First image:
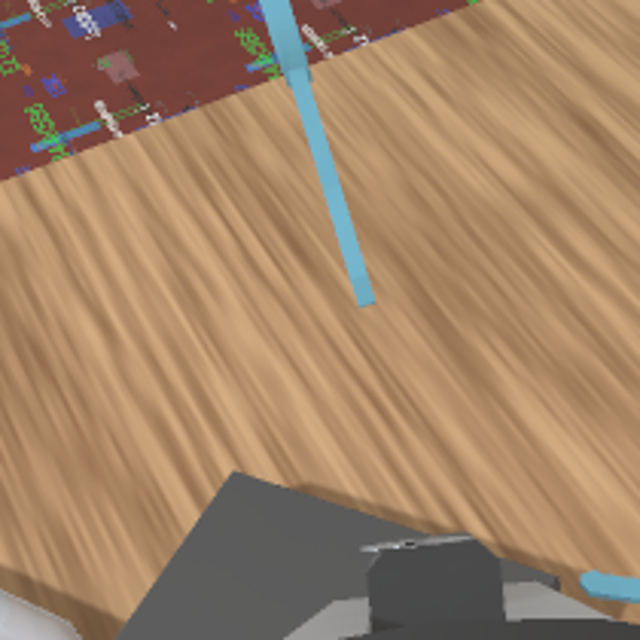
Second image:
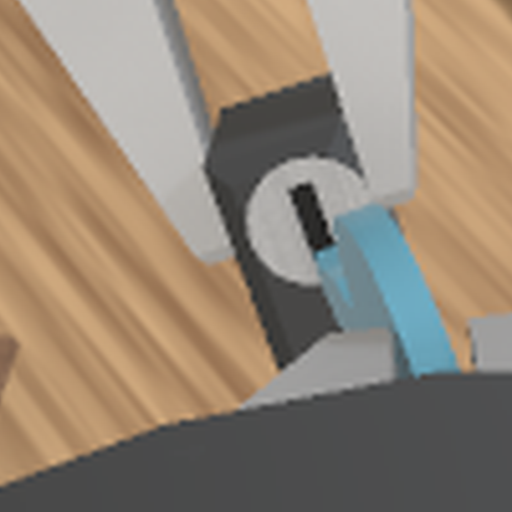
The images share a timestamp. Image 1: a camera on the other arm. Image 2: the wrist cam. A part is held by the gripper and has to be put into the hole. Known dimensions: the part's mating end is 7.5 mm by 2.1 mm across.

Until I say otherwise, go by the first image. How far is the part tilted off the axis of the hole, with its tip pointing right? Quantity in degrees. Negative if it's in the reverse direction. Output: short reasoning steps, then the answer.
Tip at (367, 304)
30 mm back along its center line: (292, 56)
If it were straight, that would be at (341, 49)
The difference has a component of 49.9 px left
At about 8.58 px/mm, that's 49.9 / 8.58 = 5.8 mm
Its rear end leans asin(5.8 / 30) = 11° that way, so its tip points right
So: 11
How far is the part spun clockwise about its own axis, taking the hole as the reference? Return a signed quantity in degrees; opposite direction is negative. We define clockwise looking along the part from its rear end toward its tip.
1
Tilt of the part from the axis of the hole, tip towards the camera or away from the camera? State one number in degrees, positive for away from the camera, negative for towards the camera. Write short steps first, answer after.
If it were straight, the part would be seen about 97° from end-on
It's seen about 96° from end-on
Its rear end leans 97 - 96 = 1° towards the camera, so its tip points away from the camera
So: 1
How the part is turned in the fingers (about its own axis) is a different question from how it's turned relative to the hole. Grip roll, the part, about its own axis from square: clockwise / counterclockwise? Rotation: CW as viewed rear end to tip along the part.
counterclockwise
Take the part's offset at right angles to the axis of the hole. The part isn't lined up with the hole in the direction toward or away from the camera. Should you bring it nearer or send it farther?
Farther
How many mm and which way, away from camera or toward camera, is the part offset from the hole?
1.3 mm toward the camera.
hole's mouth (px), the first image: (416, 543)
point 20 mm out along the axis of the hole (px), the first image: (399, 375)
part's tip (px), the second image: (330, 276)
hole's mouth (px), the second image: (312, 221)
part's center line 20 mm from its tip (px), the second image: (369, 320)
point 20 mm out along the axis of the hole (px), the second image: (307, 273)
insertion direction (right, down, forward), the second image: [-0.06, -0.22, 0.97]
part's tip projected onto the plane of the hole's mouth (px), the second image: (335, 200)
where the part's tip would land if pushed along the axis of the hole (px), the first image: (391, 546)
